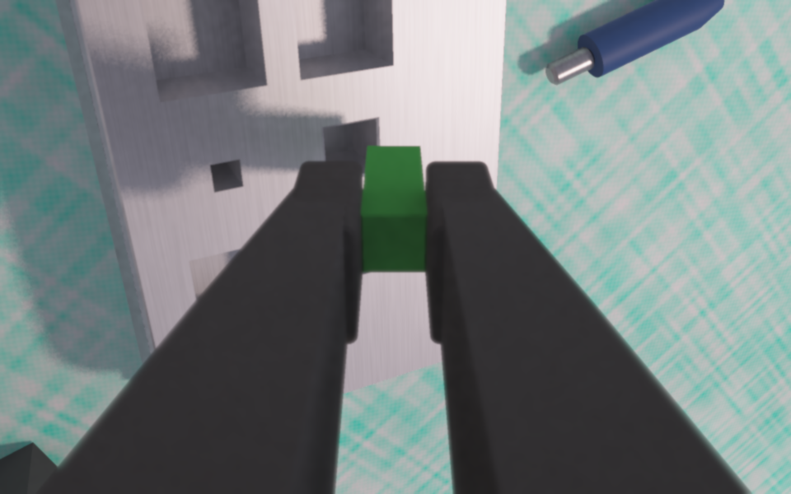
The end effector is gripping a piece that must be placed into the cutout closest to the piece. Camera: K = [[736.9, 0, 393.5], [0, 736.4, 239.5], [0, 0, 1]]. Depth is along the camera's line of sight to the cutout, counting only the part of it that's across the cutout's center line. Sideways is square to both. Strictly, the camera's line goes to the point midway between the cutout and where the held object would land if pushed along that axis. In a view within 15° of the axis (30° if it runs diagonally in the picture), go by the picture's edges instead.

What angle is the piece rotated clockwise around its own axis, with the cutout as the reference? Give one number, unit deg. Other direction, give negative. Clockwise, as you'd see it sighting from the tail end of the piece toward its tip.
2
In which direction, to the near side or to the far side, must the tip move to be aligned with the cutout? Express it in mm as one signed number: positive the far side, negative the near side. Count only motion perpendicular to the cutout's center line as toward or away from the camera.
-3
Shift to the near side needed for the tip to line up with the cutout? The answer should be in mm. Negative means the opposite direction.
3
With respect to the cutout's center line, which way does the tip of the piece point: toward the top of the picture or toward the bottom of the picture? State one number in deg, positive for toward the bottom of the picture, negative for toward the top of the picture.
-16
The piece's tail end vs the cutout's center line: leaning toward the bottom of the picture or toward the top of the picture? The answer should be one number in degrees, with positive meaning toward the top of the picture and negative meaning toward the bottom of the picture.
-16
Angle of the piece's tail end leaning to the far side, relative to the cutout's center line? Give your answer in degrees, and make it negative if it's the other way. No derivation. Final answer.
-20
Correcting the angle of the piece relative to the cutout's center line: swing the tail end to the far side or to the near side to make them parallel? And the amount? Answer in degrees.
Far side, 20°
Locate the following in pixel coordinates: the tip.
(393, 170)
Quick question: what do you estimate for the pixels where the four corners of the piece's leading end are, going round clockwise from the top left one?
(367, 145), (420, 145), (419, 194), (368, 194)
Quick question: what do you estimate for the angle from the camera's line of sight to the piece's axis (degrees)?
21°
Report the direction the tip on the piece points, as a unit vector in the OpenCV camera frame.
[0.00, -0.44, 0.90]
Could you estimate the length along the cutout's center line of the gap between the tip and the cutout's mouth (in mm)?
12 mm
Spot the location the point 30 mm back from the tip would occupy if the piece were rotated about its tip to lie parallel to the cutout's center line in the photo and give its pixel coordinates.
(477, 239)
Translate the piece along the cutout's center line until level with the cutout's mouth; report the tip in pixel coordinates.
(368, 149)
